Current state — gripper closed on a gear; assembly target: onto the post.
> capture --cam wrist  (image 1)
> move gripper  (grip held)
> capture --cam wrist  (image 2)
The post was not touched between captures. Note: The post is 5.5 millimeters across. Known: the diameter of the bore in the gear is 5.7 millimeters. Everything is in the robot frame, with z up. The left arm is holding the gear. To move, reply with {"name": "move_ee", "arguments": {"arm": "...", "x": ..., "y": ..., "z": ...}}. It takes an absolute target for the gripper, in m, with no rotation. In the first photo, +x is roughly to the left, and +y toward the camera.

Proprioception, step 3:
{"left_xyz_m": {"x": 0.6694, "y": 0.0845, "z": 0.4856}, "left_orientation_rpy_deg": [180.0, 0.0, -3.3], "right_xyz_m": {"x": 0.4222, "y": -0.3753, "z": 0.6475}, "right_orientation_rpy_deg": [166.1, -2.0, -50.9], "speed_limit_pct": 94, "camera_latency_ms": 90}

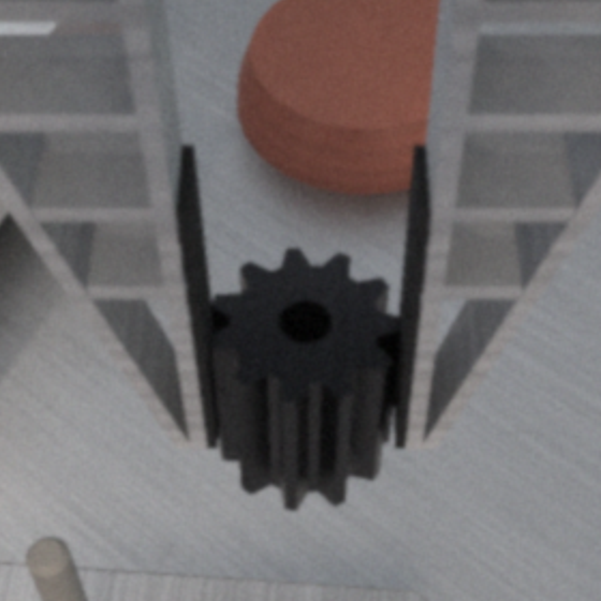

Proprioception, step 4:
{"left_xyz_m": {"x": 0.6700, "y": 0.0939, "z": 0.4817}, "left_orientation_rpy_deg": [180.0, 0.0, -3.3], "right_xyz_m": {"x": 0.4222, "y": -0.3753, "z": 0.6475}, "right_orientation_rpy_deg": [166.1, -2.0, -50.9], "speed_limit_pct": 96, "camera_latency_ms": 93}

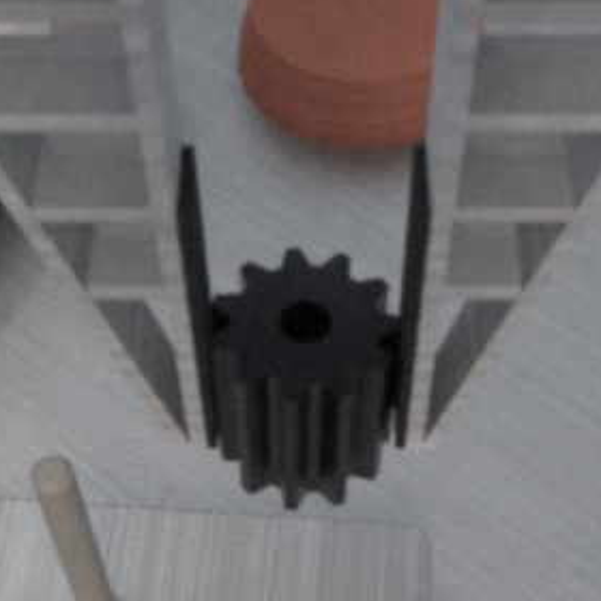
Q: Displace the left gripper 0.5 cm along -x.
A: {"name": "move_ee", "arguments": {"arm": "left", "x": 0.6650, "y": 0.0939, "z": 0.4817}}
